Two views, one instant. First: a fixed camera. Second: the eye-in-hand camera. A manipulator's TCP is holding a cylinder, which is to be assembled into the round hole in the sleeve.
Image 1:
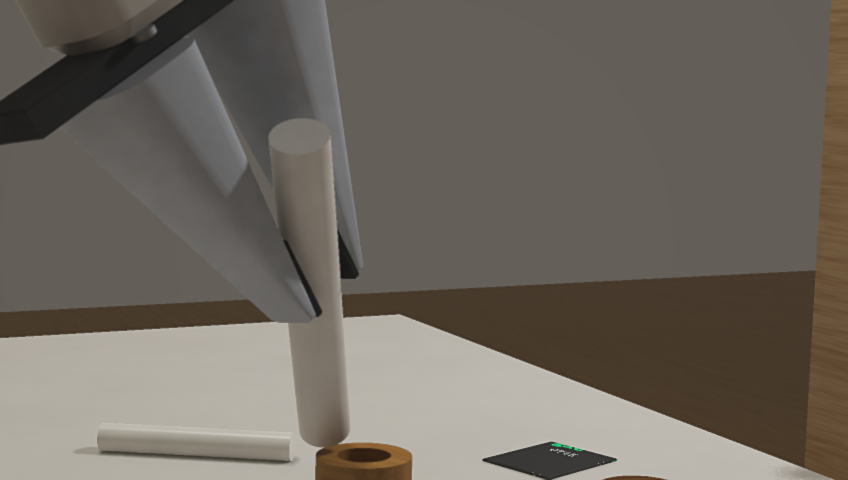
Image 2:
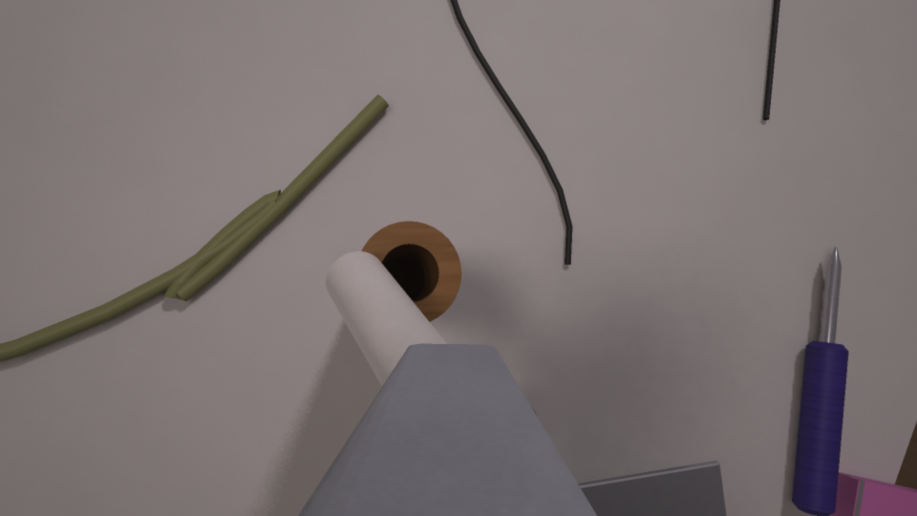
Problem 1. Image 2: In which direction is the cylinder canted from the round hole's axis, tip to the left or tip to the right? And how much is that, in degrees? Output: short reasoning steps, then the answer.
Tip at (355, 278)
20 mm back along its center line: (388, 326)
If it were straight, that would be at (351, 274)
The difference has a component of 37.4 px to the right
At about 5.87 px/mm, that's 37.4 / 5.87 = 6.4 mm
Its rear end leans asin(6.4 / 20) = 19° that way, so its tip points to the left
Answer: 19 deg left

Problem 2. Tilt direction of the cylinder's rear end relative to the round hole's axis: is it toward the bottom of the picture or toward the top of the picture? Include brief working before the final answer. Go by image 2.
Tip at (355, 278)
20 mm back along its center line: (388, 326)
If it were straight, that would be at (351, 274)
The difference has a component of 52.0 px toward the bottom of the picture
At about 5.81 px/mm, that's 52.0 / 5.81 = 9.0 mm
Its rear end leans asin(9.0 / 20) = 27° that way, so its tip points toward the top of the picture
Answer: down

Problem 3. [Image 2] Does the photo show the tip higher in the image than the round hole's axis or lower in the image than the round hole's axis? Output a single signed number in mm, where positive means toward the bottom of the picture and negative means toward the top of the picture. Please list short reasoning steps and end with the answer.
Tip at (355, 278), round hole at (409, 273)
Gap along the axis ≈ 4.6 mm
Pushed straight in, it lands at (356, 279)
Its miss has a component of 6.6 px toward the bottom of the picture
Scale that way ≈ 4.72 px/mm
Offset = 6.6 / 4.72 = 1.4 mm
Answer: 1.4

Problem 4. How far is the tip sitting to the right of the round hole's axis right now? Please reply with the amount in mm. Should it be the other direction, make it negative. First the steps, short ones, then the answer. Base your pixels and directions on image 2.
Tip at (355, 278), round hole at (409, 273)
Gap along the axis ≈ 4.6 mm
Pushed straight in, it lands at (356, 279)
Its miss has a component of 53.3 px to the left
Scale that way ≈ 4.77 px/mm
Offset = 53.3 / 4.77 = 11.2 mm
Answer: -11.2
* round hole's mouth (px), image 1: (364, 455)
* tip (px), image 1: (324, 428)
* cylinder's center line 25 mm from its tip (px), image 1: (318, 352)
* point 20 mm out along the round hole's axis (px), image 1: (365, 370)
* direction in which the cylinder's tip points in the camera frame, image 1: [0.01, 0.76, 0.65]
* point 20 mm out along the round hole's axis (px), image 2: (415, 268)
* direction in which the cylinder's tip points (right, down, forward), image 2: [-0.44, -0.40, 0.80]
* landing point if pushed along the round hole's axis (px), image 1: (324, 447)

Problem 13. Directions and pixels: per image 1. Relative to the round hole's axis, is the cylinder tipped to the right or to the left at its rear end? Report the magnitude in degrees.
3 deg left

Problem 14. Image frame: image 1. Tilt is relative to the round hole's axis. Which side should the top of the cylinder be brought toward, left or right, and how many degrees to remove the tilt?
Right, 3°
